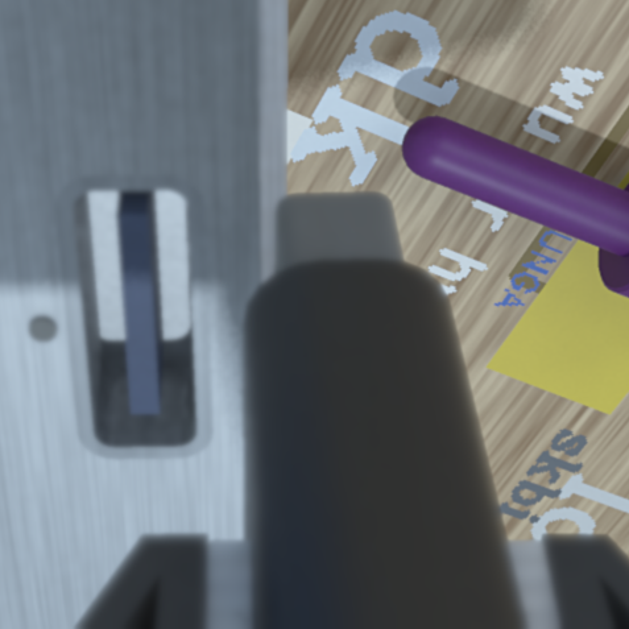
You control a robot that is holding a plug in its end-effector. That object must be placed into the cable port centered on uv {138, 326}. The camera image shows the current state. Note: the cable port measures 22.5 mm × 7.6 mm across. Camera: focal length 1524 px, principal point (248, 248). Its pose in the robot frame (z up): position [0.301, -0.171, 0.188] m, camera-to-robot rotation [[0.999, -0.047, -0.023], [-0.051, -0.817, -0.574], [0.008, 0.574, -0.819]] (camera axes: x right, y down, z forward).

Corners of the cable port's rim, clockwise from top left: (70, 191), (187, 189), (198, 445), (94, 447)
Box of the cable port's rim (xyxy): [70, 189, 198, 447]
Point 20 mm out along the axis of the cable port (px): (121, 535)
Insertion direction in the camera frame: [-0.01, -0.57, 0.82]
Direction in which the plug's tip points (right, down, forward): [-0.04, -0.57, 0.82]
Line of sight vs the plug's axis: 39°
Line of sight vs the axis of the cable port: 38°
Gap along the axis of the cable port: 7.4 mm
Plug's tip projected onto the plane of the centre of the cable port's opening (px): (323, 267)
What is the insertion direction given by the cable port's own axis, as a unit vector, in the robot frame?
[0.00, 0.00, -1.00]
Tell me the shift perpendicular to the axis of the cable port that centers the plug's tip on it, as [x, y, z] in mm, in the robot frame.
[-13.0, -4.3, 0.0]
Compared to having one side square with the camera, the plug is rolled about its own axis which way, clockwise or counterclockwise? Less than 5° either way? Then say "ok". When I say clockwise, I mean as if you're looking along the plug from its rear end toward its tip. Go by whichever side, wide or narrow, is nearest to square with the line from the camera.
Clockwise
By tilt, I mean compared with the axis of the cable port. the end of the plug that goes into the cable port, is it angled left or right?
left
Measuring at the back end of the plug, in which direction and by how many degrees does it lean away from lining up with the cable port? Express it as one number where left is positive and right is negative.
-2°
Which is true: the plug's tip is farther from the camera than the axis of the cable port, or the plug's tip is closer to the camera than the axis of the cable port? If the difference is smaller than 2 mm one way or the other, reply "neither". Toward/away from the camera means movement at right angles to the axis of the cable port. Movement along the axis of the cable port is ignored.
Closer
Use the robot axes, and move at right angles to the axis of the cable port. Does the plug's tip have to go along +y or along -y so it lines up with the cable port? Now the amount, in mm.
-y, 4.3 mm
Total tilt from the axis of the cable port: 2°
